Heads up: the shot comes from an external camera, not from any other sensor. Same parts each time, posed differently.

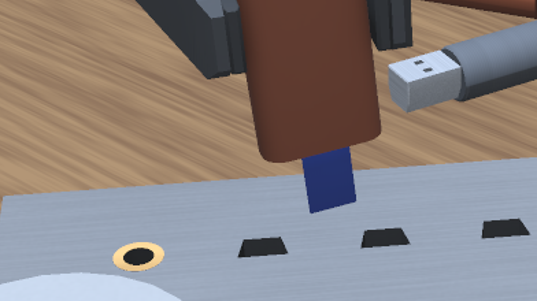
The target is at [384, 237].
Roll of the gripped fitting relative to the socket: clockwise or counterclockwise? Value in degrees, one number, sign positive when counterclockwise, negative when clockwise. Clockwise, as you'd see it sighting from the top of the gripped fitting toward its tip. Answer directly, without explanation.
+13
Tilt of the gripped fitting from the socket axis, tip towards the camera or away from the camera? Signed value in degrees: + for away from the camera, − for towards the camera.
0
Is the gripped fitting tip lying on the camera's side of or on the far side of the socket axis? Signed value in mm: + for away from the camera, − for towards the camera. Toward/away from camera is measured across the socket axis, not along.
+2
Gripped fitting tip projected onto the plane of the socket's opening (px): [331, 230]

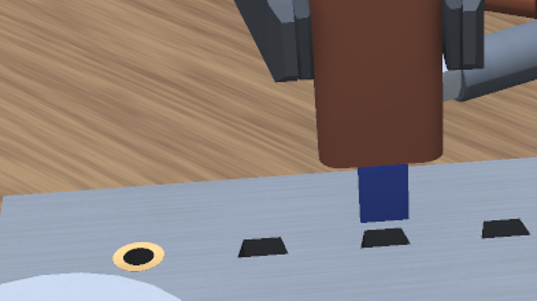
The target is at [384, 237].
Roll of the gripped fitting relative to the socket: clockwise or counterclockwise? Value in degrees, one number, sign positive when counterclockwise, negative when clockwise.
0
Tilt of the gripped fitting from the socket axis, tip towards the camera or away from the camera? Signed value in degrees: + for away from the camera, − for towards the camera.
0
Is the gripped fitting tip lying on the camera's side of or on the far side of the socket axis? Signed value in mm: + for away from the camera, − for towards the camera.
0
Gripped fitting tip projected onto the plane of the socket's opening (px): [384, 237]

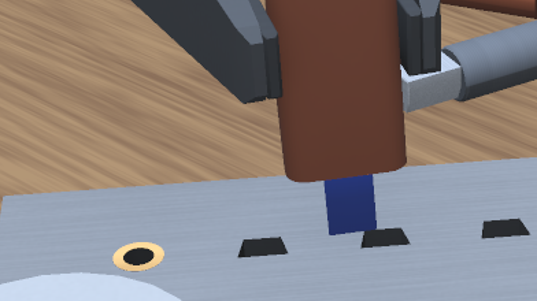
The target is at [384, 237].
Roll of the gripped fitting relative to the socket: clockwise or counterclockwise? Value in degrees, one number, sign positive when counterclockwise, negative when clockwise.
+3
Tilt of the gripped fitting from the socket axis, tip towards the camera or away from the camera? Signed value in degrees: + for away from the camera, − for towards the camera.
-1
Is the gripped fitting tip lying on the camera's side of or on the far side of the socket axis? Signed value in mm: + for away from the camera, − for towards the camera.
+3
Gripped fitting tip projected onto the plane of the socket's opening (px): [351, 226]

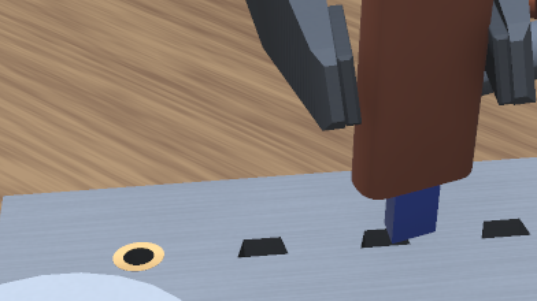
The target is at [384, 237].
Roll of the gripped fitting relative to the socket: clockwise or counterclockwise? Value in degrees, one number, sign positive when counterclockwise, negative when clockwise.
+20
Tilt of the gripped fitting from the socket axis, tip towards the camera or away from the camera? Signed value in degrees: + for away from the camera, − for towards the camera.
+7
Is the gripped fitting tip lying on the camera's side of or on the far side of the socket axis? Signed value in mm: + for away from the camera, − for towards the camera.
-2
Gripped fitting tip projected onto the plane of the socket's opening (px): [407, 244]

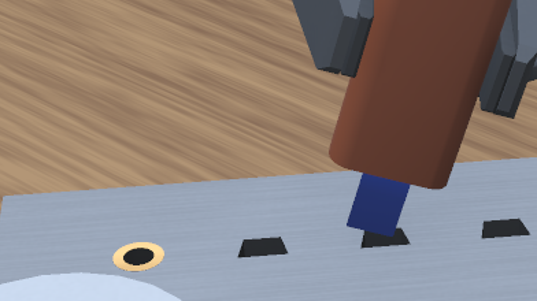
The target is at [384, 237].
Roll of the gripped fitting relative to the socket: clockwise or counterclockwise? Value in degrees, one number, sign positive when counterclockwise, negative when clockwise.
-6
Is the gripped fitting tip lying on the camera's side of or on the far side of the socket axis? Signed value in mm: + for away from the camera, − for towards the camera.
+2
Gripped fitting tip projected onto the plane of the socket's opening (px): [369, 230]

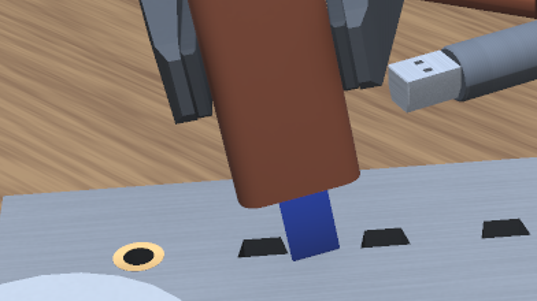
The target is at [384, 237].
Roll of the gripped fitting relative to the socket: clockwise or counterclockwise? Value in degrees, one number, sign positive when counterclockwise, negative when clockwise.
+10
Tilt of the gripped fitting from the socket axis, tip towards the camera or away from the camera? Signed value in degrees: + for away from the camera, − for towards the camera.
-5
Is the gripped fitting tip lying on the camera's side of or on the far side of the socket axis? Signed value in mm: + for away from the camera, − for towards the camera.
-4
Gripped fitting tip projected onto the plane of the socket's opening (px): [313, 254]

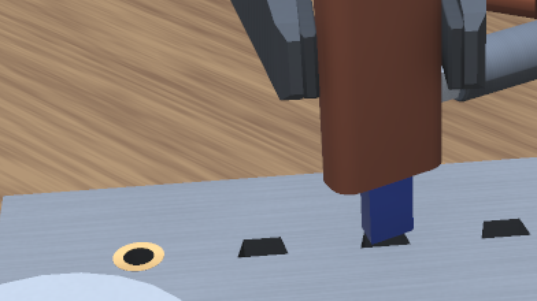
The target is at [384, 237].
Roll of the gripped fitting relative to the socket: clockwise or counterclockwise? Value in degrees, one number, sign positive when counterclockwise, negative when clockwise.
+25
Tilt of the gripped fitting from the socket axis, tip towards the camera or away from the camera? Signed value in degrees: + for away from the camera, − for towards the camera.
0
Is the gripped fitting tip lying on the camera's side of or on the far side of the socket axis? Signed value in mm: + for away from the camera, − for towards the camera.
-1
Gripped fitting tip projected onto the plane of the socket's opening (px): [385, 242]

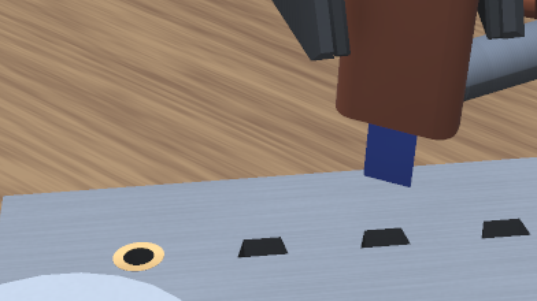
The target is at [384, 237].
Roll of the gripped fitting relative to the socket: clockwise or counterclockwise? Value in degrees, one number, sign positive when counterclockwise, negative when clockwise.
-22
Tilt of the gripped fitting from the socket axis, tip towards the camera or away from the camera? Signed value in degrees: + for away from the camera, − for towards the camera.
+6
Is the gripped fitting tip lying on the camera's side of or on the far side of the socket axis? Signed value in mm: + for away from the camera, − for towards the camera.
+3
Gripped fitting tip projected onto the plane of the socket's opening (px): [392, 227]
